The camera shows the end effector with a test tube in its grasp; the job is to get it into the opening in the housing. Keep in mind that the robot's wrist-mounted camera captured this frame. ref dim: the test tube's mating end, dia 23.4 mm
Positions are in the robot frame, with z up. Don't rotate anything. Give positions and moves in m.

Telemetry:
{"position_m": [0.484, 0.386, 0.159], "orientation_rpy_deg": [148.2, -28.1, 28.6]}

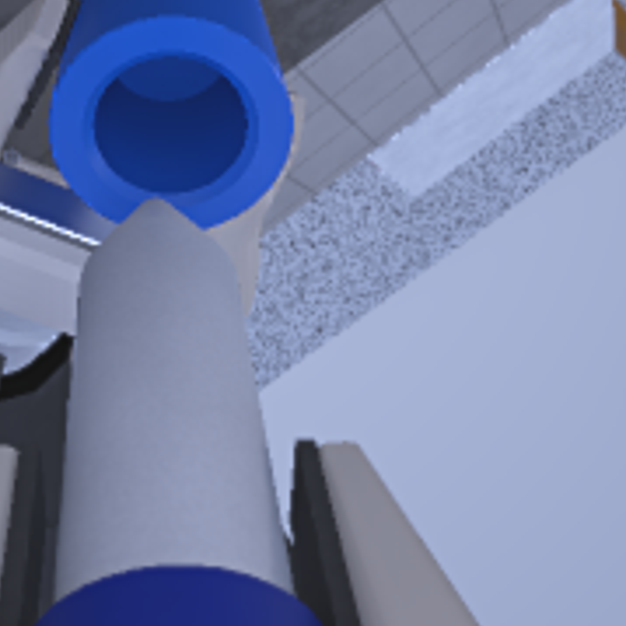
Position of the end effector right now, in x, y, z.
[0.484, 0.386, 0.159]
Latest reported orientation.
[148.2, -28.1, 28.6]
